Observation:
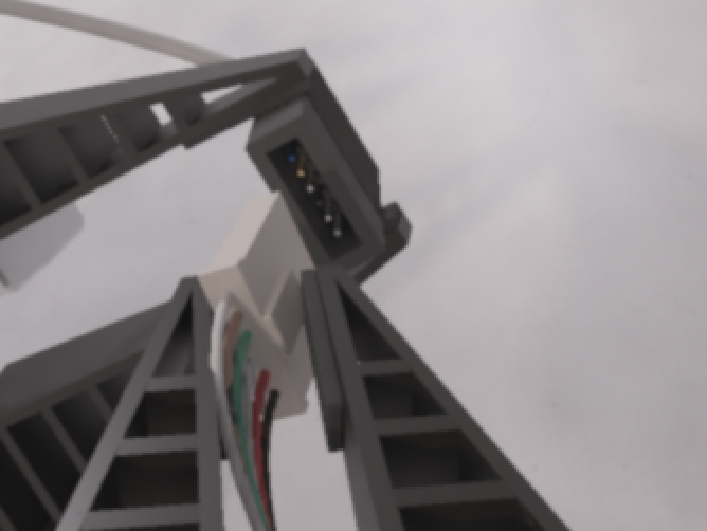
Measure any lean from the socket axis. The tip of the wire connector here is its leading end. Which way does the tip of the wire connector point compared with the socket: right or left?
Right
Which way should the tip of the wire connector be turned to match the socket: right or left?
Left
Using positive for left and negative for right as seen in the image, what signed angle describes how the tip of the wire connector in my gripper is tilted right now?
-9°
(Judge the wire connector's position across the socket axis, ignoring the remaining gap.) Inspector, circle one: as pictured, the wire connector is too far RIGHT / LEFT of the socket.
Left
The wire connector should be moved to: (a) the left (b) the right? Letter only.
b
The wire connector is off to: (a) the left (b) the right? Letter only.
a
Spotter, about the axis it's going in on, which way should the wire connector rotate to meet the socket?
Counterclockwise
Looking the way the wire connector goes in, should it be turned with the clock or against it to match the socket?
Against it
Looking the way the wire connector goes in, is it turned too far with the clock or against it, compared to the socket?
With it
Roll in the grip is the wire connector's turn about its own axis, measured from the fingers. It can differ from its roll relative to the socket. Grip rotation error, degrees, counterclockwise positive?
+22°
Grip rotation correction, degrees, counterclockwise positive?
-22°
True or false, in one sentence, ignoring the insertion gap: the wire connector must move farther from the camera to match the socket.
False, it must not move farther from the camera.
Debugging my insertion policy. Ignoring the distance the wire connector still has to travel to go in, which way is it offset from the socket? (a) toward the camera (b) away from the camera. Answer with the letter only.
b
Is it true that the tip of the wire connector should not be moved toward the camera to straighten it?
Yes
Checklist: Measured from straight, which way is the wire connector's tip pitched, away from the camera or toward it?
The tip is pitched 6° toward the camera.
